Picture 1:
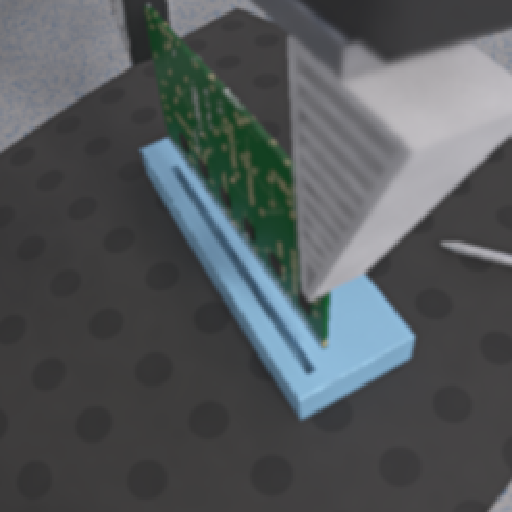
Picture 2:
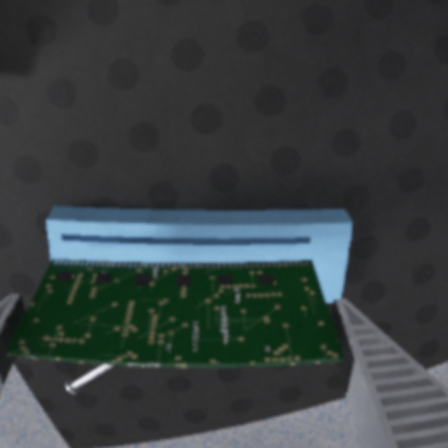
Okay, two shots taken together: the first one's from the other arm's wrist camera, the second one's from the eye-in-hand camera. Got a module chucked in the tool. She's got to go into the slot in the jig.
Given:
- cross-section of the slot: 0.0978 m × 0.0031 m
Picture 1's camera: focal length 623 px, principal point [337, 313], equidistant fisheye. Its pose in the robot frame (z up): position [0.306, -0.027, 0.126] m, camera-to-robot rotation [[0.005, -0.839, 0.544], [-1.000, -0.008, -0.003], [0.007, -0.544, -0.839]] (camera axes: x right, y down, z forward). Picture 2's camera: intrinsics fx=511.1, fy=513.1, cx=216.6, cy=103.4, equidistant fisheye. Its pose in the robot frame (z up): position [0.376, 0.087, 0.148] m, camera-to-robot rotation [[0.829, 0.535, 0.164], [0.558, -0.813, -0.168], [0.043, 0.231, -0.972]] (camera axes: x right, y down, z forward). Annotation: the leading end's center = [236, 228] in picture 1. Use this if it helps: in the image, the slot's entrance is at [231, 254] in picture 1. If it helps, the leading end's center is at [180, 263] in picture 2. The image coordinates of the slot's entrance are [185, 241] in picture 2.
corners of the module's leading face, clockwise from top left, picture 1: [171, 144], [175, 142], [322, 340], [317, 343]
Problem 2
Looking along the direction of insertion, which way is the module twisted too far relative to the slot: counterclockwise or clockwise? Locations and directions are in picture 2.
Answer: counterclockwise
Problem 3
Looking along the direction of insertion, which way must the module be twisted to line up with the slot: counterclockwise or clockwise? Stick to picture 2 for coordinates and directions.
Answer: clockwise
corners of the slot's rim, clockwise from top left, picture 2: [63, 233], [308, 237], [307, 244], [64, 240]
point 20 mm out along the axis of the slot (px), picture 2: [184, 268]
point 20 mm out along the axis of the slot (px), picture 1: [223, 212]
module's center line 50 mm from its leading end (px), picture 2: [171, 356]
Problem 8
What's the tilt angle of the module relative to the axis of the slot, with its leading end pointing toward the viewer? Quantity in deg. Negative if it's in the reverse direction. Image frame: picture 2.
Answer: 1
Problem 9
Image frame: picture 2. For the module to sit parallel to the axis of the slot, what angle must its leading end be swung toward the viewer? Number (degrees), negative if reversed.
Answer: -1
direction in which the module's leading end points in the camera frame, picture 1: [-0.04, 0.53, 0.85]
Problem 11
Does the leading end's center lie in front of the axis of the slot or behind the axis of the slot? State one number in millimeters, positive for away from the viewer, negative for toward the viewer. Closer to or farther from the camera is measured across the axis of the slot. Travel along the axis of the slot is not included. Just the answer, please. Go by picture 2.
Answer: 2.4
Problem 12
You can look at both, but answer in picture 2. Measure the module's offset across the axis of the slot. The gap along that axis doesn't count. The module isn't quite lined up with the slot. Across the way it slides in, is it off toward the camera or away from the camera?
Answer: away
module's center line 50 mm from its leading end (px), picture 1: [219, 95]
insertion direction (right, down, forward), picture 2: [-0.04, -0.23, 0.97]
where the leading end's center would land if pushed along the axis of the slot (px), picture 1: [240, 255]
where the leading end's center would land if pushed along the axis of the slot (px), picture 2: [181, 246]
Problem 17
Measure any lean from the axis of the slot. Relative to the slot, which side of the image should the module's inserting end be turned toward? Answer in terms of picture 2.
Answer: Left
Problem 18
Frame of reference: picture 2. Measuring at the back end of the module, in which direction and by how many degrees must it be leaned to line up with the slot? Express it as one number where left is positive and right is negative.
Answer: -2°
